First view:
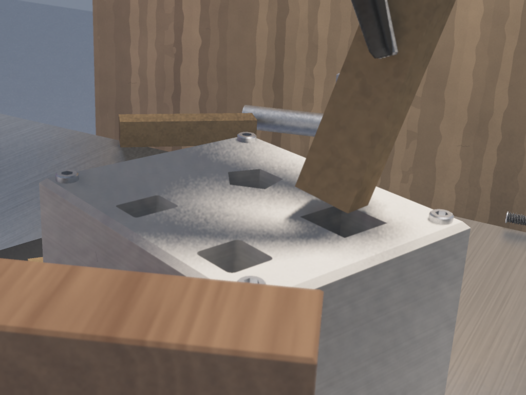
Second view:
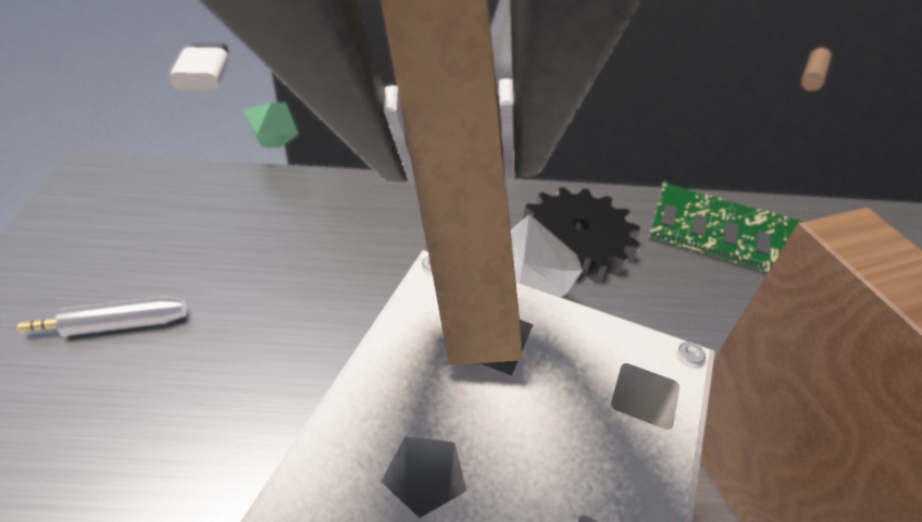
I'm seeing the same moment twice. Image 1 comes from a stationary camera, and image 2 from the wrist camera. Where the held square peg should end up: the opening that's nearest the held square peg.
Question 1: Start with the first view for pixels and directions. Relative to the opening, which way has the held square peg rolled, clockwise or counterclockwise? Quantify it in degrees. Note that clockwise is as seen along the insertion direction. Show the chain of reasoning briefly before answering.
Across its bottom, its midline runs from (306, 183) to (358, 209)
Matched to the opening, that would run from (312, 182) to (353, 209)
So it's rolled about 21° counterclockwise
Final answer: Counterclockwise, 21°
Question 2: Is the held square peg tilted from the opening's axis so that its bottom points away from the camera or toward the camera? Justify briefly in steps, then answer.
If it were straight, the held square peg would be seen about 69° from end-on
It's seen about 75° from end-on
Its top leans 75 - 69 = 6° away from the camera, so its bottom points toward the camera
Final answer: Toward
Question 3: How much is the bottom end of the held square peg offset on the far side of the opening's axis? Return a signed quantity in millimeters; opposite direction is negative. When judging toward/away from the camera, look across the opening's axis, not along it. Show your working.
The first view: bottom at (332, 196), opening at (343, 219)
The second view: bottom at (485, 338), opening at (490, 337)
Let g be the gap along the axis, d the offset away from the first view's camera, and s the offset to the right in the first view
s ≈ -3.4 mm
In the first view it looks 5.7 mm out along the axis: 0.92 g + 0.39 d = 5.7
In the second view it looks -1.0 mm across the axis (right is positive): -0.88 d - 0.48 s = -1.0
Solving: g = 4.9 mm, d = 3.0 mm
Final answer: +3.0
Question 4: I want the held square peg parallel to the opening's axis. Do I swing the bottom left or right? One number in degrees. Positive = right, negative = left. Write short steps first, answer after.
Bottom at (332, 196)
30 mm back along its center line: (378, 84)
If it were straight, that would be at (342, 78)
The difference has a component of 36.3 px right
At about 4.2 px/mm, that's 36.3 / 4.2 = 8.6 mm
Its top leans asin(8.6 / 30) = 17° that way, so its bottom points left
Final answer: +17
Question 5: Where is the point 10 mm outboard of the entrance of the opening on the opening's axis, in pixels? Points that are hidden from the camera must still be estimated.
(347, 182)
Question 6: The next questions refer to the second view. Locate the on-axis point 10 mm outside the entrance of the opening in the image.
(495, 308)
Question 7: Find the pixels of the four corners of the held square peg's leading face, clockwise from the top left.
(452, 319), (519, 314), (522, 360), (448, 365)
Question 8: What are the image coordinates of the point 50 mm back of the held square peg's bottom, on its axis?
(454, 112)
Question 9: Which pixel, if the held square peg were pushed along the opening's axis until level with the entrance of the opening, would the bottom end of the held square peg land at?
(483, 352)
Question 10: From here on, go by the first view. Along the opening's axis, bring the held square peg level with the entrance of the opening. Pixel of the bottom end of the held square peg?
(330, 213)
